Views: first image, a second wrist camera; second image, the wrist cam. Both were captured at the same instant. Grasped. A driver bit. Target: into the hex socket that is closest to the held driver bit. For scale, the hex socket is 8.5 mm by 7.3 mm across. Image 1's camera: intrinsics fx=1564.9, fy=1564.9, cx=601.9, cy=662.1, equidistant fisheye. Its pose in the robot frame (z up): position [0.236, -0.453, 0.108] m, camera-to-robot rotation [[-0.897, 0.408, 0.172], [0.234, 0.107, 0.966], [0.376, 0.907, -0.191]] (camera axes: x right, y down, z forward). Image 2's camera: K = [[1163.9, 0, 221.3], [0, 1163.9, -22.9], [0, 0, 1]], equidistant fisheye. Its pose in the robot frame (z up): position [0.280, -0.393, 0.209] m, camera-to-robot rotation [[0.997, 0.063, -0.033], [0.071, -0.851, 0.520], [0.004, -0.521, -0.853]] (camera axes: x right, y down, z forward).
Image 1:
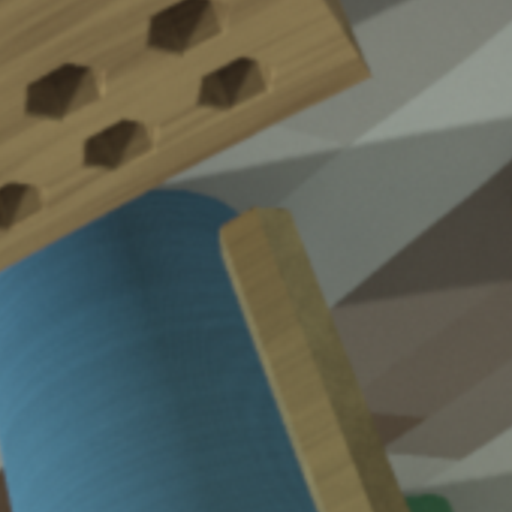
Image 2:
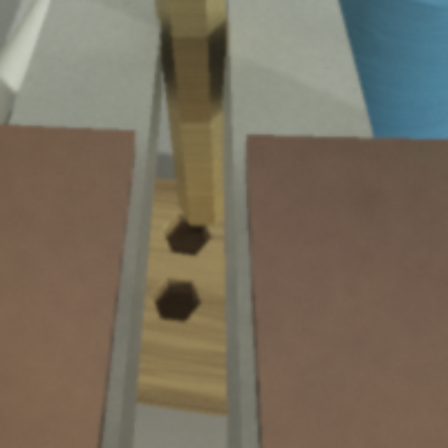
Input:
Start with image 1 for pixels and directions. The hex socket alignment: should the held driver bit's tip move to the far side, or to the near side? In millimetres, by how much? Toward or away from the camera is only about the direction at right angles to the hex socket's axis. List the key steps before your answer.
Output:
Image 1: tip at (253, 226), hex socket at (236, 85)
Image 2: tip at (203, 206), hex socket at (186, 233)
Let g be the gap along the axis, d the offset away from image 1's camera, and s the offset to the right in image 1
s ≈ -3.1 mm
In image 1 it looks 13.3 mm out along the axis: 0.81 g + 0.58 d + 0.01 s = 13.3
In image 2 it looks 4.3 mm out along the axis: 0.32 g + 0.86 d + 0.39 s = 4.3
Solving: g = 16.2 mm, d = 0.4 mm
Answer: 0.4 mm to the near side
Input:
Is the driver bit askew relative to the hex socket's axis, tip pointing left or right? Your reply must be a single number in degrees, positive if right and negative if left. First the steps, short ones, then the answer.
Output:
Tip at (253, 226)
20 mm back along its center line: (321, 404)
If it were straight, that would be at (319, 405)
The difference has a component of 2.8 px right
At about 11.13 px/mm, that's 2.8 / 11.13 = 0.3 mm
Its tail end leans asin(0.3 / 20) = 1° that way, so its tip points left
Answer: -1
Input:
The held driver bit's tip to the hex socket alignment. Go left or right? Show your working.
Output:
Tip at (253, 226), hex socket at (236, 85)
Gap along the axis ≈ 16.1 mm
Pushed straight in, it lands at (207, 97)
Its miss has a component of 31.4 px left
Scale that way ≈ 10.11 px/mm
Offset = 31.4 / 10.11 = 3.1 mm
Answer: right
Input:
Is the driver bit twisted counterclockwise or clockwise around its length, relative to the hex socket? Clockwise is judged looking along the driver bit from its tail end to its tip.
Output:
counterclockwise
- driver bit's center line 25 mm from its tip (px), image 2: (199, 145)
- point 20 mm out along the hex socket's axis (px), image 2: (183, 193)
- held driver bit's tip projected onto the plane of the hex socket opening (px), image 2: (204, 238)
